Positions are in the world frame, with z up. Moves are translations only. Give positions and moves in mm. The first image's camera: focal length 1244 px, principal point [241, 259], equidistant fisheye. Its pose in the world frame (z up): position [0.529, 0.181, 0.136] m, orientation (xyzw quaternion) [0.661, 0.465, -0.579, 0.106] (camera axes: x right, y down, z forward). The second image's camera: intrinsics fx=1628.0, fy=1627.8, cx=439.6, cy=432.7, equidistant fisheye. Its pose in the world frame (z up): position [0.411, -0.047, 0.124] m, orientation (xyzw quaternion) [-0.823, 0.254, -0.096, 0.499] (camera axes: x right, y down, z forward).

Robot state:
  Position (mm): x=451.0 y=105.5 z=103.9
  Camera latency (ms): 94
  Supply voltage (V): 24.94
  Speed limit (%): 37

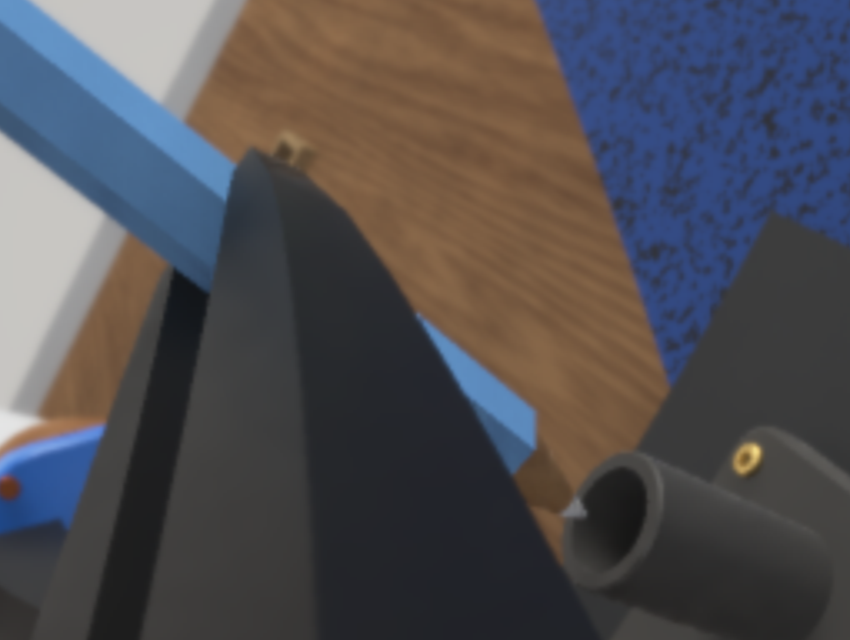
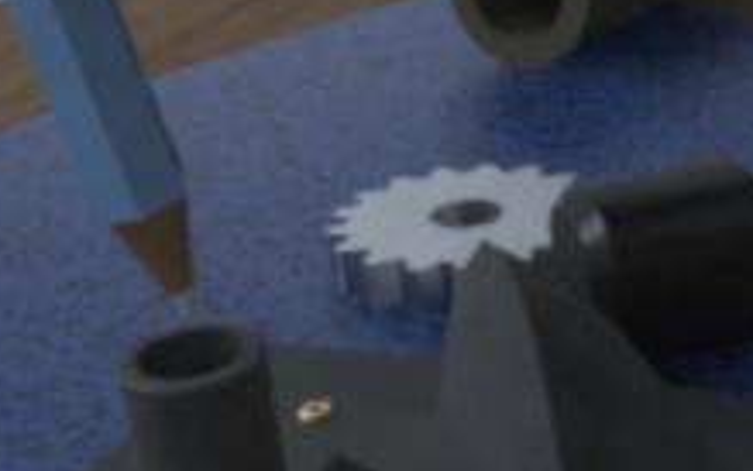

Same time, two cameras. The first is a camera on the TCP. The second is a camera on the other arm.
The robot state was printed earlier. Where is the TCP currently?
x=451.0 y=105.5 z=103.9

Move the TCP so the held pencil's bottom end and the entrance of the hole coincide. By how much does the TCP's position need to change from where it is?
x=-1.0 y=-0.2 z=-4.0

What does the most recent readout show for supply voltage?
24.94 V
